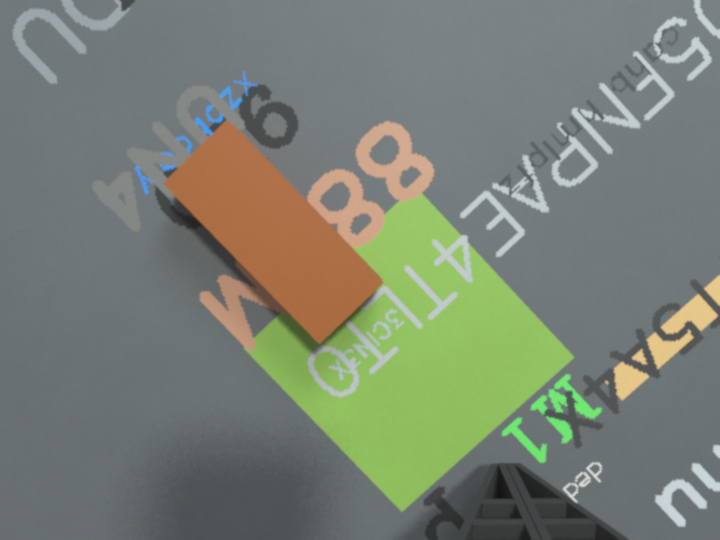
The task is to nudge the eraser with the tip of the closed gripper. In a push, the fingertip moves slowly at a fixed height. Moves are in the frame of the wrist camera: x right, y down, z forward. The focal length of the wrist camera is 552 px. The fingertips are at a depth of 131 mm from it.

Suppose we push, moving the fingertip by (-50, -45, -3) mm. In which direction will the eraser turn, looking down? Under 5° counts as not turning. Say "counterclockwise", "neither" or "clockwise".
clockwise

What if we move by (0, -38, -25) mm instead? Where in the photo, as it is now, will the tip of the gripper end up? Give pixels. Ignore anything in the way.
(538, 344)
